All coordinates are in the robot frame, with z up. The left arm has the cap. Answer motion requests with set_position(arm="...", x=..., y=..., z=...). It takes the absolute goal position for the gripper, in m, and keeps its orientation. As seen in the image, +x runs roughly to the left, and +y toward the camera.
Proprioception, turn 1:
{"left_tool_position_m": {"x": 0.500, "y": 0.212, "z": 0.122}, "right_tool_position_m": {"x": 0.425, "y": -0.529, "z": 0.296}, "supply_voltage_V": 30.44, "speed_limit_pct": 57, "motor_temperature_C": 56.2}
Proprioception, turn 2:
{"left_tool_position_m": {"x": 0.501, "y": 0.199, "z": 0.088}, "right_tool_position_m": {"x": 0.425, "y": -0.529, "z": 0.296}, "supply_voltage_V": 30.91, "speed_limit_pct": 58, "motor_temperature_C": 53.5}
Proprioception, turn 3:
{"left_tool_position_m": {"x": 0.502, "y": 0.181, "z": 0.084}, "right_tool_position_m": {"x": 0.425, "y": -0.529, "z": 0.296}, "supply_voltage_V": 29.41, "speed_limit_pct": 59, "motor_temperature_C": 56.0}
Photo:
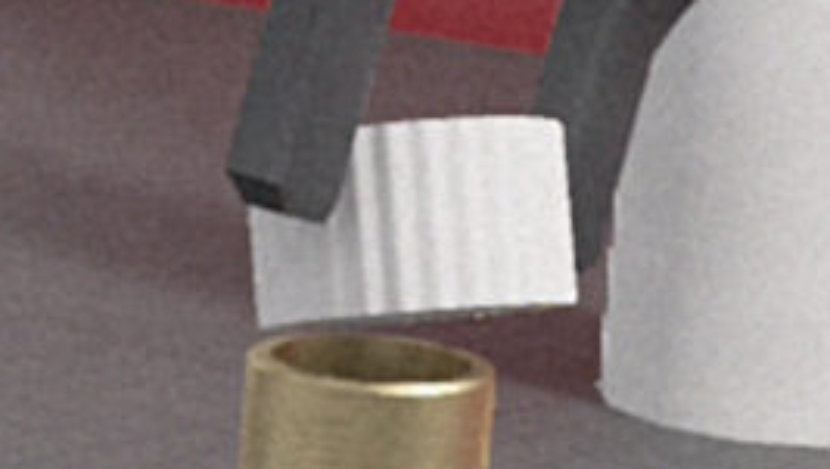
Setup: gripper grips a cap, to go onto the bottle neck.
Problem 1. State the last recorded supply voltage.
29.41 V

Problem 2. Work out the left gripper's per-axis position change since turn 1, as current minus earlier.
{"x": 0.002, "y": -0.031, "z": -0.038}

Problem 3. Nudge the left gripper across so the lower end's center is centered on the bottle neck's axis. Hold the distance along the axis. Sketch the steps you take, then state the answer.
Now at {"x": 0.502, "y": 0.181, "z": 0.084}
Move by {"x": 0.003, "y": 0.000, "z": 0.000}
x: 0.502 + 0.003 = 0.505
y: 0.181 + 0.000 = 0.181
z: 0.084 + 0.000 = 0.084
Answer: set_position(arm="left", x=0.505, y=0.181, z=0.084)

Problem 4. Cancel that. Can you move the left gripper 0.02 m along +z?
set_position(arm="left", x=0.502, y=0.181, z=0.104)
